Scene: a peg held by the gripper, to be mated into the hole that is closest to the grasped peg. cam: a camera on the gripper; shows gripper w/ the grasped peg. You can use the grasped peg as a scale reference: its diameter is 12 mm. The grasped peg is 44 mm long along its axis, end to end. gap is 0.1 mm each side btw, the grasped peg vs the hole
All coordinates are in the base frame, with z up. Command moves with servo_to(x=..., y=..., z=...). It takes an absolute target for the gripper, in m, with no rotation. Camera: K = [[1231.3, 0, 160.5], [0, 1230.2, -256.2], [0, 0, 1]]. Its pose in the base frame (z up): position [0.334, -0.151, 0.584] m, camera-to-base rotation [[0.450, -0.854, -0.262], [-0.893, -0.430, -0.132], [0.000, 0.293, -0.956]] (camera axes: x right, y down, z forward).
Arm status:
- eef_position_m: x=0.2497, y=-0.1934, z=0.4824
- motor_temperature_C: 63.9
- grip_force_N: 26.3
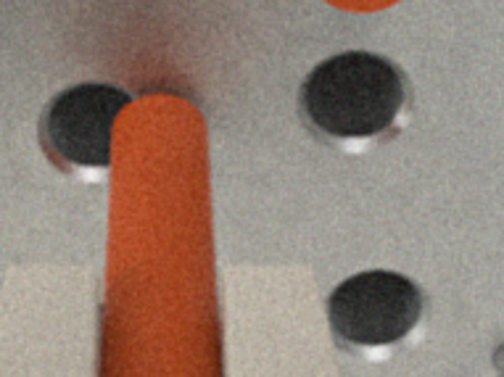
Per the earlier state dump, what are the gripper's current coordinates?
x=0.2497, y=-0.1934, z=0.4824
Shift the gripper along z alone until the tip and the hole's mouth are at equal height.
servo_to(x=0.2497, y=-0.1934, z=0.4819)
